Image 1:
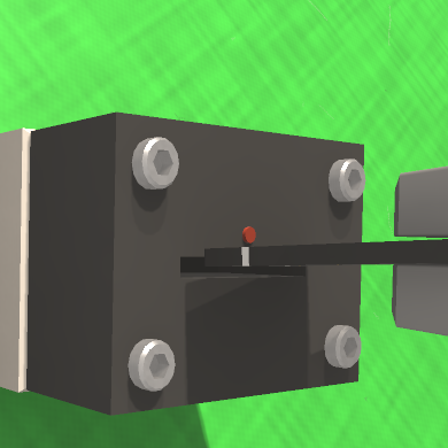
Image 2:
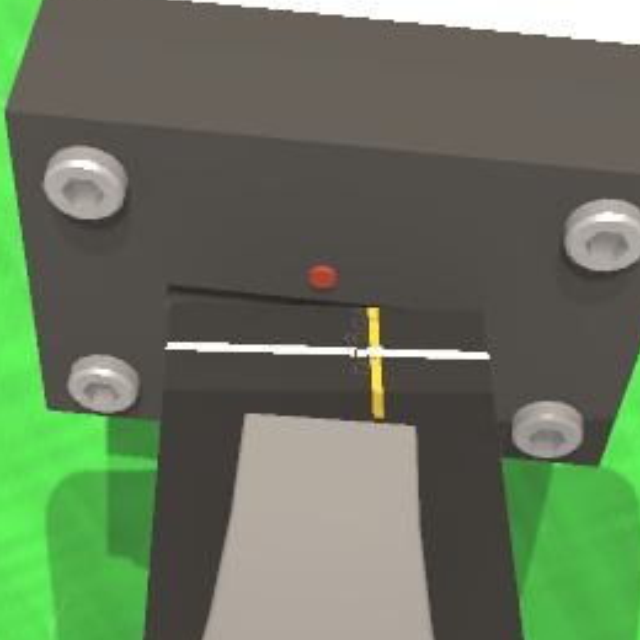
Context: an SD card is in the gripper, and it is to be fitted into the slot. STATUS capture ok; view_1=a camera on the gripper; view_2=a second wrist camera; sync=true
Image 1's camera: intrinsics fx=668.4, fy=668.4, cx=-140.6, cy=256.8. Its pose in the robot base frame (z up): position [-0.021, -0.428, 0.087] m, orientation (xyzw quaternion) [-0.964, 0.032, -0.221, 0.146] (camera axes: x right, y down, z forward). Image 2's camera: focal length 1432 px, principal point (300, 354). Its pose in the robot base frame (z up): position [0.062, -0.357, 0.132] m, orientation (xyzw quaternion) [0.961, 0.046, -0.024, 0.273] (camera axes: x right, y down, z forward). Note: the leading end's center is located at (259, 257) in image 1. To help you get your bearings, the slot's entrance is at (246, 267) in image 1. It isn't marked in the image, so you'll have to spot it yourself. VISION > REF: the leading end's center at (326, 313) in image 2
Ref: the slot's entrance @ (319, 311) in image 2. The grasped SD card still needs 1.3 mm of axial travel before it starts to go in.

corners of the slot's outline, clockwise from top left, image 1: (180, 256), (305, 257), (305, 276), (180, 278)
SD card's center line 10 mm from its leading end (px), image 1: (350, 255)
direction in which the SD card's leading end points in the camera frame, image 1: [-0.52, 0.03, 0.86]
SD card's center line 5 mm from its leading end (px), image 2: (327, 361)
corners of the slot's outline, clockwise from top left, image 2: (164, 284), (477, 316), (473, 337), (165, 306)
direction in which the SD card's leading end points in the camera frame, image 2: [0.00, -0.74, 0.68]
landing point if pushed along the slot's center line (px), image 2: (327, 301)
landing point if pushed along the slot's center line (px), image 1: (249, 257)
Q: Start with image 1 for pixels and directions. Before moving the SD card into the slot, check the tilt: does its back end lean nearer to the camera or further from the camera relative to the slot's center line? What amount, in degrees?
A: 5 degrees further
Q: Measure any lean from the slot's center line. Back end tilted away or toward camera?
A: away
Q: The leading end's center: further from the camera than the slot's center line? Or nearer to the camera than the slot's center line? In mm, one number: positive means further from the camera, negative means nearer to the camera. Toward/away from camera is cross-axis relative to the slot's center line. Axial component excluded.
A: +0.5
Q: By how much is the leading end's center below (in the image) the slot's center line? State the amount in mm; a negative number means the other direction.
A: -1.2
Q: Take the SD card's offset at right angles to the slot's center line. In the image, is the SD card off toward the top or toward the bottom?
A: Top
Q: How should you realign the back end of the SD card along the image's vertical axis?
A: Tilt it down
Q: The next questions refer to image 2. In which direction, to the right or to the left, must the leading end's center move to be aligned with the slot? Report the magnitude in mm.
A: 0.5 mm left
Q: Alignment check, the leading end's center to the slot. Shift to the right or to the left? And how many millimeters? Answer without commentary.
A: 0.5 mm left
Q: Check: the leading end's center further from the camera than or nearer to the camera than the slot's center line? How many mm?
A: 1.2 mm nearer
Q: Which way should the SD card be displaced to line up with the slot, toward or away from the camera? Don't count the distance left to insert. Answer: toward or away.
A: away
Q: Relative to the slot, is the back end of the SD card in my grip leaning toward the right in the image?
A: Yes
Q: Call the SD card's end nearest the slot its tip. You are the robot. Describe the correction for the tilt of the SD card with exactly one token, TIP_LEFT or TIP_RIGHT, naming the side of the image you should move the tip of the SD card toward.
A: TIP_RIGHT
